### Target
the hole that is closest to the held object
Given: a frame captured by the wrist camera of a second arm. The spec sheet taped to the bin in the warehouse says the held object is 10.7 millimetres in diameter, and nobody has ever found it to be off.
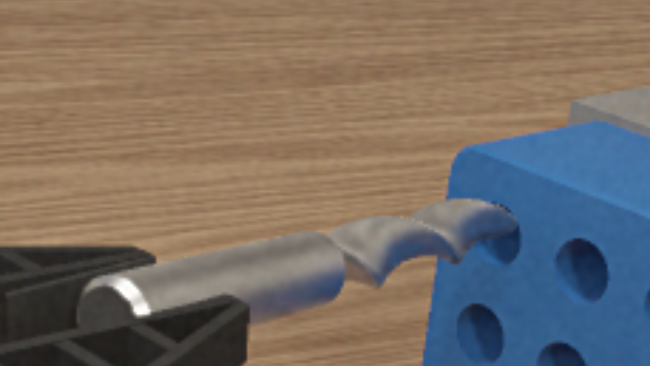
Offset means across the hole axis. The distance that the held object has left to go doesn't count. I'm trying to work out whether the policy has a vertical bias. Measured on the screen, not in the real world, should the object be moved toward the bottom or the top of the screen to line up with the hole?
Bottom
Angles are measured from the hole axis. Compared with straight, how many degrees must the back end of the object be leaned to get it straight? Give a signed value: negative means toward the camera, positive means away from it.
+16°
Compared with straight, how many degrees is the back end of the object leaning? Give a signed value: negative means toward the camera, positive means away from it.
-16°
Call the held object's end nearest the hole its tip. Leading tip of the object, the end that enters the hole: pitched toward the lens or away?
Away
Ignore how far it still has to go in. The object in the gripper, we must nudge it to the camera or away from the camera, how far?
Away from the camera, 1.7 mm.
